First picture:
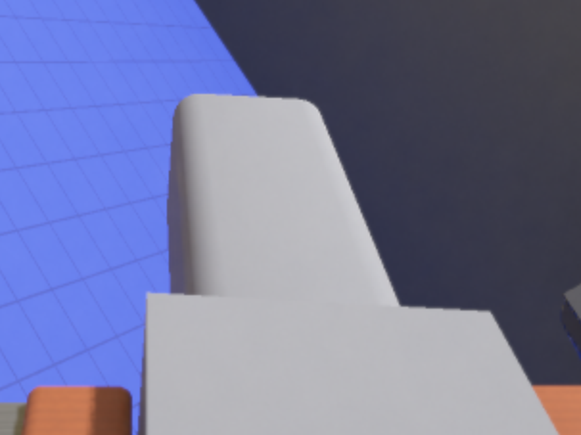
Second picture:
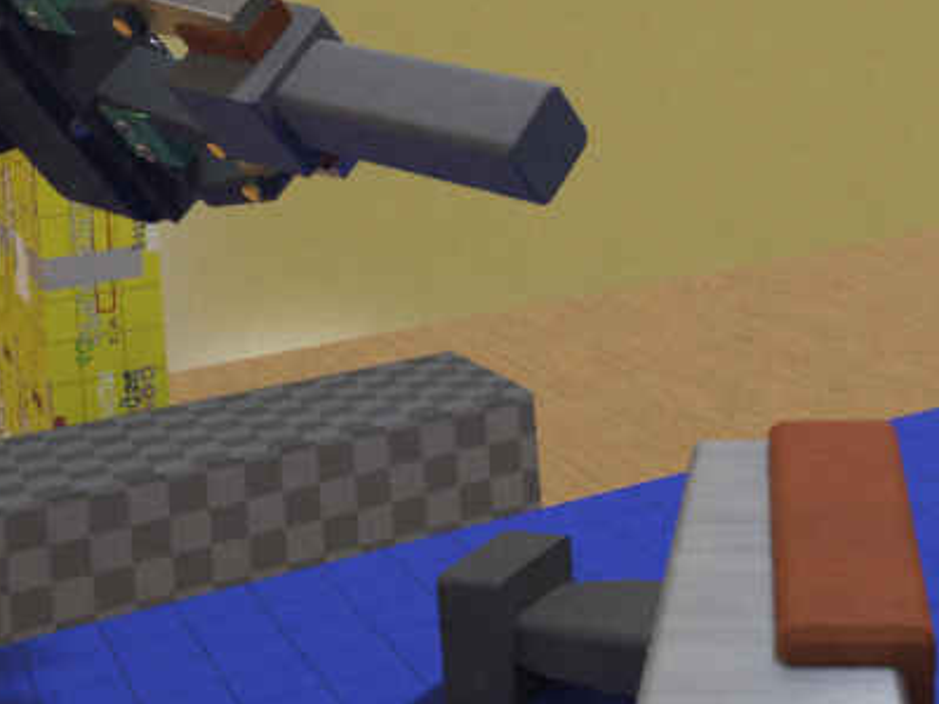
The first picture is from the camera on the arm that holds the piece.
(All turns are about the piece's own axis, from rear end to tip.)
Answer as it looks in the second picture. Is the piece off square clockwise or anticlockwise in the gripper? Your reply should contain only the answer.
anticlockwise
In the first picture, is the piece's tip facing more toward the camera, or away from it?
away
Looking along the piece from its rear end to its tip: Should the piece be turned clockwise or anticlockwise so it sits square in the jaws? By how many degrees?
3° anticlockwise
